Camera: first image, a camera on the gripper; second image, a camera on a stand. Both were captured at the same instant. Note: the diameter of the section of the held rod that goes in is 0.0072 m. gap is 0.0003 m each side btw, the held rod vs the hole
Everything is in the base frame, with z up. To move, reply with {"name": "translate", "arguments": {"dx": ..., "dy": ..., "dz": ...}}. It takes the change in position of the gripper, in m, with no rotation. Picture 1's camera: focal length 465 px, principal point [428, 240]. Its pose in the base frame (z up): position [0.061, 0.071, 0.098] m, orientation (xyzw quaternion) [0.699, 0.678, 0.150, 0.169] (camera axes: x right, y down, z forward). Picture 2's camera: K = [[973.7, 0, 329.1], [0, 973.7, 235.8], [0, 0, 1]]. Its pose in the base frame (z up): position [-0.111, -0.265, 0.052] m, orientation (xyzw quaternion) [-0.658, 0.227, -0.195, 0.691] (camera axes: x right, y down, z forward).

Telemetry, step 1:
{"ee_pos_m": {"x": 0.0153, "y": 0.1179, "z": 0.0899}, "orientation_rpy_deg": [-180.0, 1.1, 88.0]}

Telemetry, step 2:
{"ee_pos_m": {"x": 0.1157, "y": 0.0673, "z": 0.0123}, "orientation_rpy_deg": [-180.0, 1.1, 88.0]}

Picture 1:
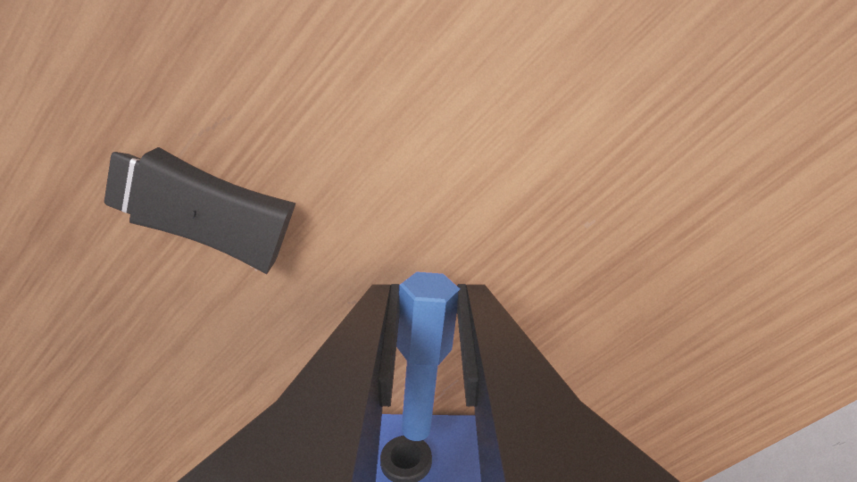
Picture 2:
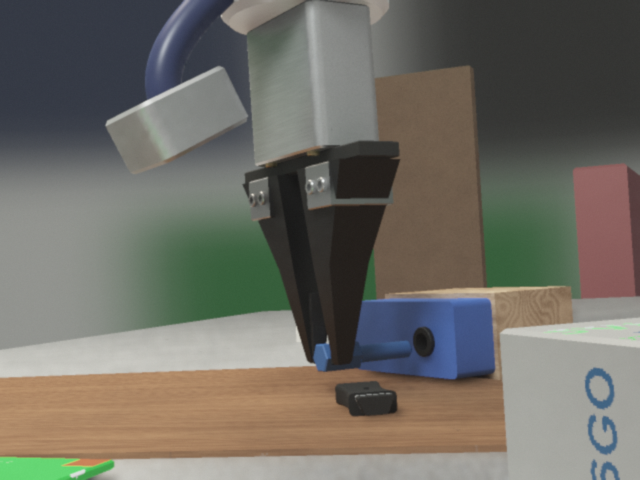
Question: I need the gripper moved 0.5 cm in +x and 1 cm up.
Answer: {"name": "translate", "arguments": {"dx": 0.0050, "dy": 0.0000, "dz": 0.0100}}
